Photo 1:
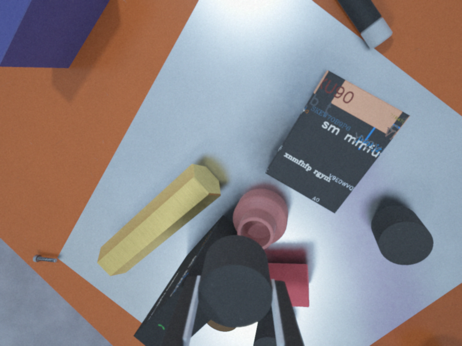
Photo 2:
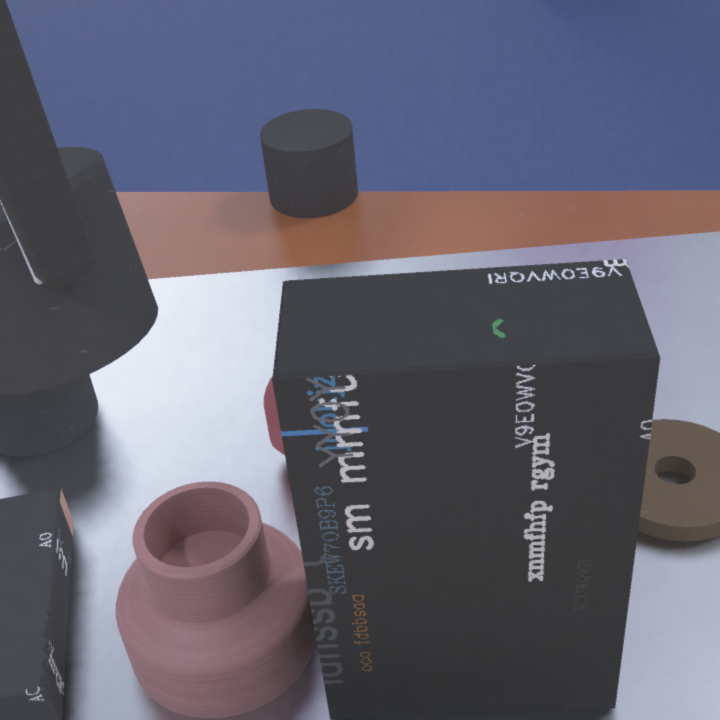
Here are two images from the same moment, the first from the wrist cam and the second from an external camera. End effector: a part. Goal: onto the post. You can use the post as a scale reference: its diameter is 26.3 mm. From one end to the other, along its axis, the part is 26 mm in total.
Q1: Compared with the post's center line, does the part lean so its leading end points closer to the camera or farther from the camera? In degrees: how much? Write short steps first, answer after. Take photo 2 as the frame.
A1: If it were straight, the part would be seen about 56° from end-on
It's seen about 66° from end-on
Its back end leans 66 - 56 = 10° farther from the camera, so its leading end points closer to the camera
So: 10° closer

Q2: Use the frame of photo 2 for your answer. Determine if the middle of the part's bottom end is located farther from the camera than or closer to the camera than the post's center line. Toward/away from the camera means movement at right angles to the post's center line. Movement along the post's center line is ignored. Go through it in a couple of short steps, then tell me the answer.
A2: Photo 2: leading end at (62, 339), post at (196, 525)
Photo 1: leading end at (236, 262), post at (255, 234)
Let g be the gap along the axis, d the offset away from photo 2's camera, and s the offset to the right in photo 2
s ≈ -13.6 mm
In photo 2 it looks 35.0 mm out along the axis: 0.7 g + 0.72 d + 0.03 s = 35.0
In photo 1 it looks -4.8 mm across the axis (right is positive): 1.0 d - 0.05 s = -4.8
Solving: g = 56.2 mm, d = -5.5 mm
So: closer

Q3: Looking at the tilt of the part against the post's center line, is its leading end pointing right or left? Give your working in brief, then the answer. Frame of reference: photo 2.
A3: Leading end at (62, 339)
10 mm back along its center line: (39, 285)
If it were straight, that would be at (45, 289)
The difference has a component of 6.0 px left
At about 6.56 px/mm, that's 6.0 / 6.56 = 0.9 mm
Its back end leans asin(0.9 / 10) = 5° that way, so its leading end points right
So: right

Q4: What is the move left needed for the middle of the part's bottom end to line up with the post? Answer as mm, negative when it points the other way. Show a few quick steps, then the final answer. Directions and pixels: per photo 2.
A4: Leading end at (62, 339), post at (196, 525)
Gap along the axis ≈ 56.5 mm
Pushed straight on, it lands at (135, 566)
Its miss has a component of 69.7 px left
Scale that way ≈ 5.13 px/mm
Offset = 69.7 / 5.13 = 13.6 mm
So: -13.6
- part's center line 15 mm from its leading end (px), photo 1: (235, 281)
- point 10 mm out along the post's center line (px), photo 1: (252, 241)
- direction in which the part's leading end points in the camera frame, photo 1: [0.04, -0.28, 0.96]
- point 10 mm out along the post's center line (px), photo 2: (187, 491)
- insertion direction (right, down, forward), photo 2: [0.08, 0.78, 0.63]
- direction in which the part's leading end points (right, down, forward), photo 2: [0.22, 0.84, 0.50]
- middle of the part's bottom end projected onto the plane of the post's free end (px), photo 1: (254, 215)
